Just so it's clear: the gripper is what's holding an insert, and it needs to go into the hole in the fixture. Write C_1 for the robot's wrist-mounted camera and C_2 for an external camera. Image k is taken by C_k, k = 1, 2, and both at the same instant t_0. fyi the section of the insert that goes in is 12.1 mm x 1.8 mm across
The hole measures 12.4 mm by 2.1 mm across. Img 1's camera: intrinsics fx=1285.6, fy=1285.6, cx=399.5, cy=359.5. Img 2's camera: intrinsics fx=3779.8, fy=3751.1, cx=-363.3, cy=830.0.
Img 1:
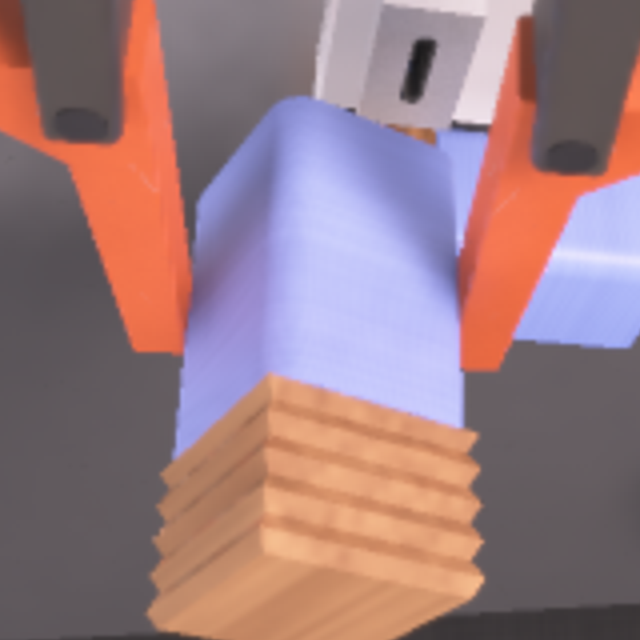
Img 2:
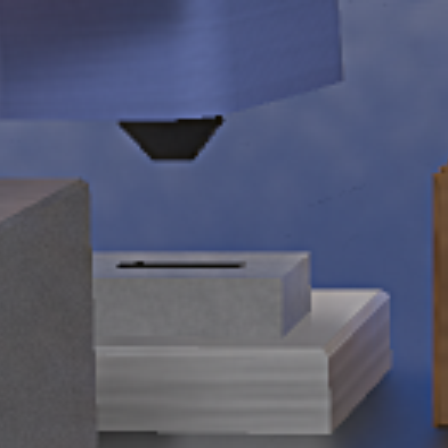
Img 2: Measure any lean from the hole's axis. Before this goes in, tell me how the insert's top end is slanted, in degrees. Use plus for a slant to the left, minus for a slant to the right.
+3°
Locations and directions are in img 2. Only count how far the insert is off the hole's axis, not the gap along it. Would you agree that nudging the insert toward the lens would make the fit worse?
Yes
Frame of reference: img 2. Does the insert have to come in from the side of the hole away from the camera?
No
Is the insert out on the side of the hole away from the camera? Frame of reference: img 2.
No
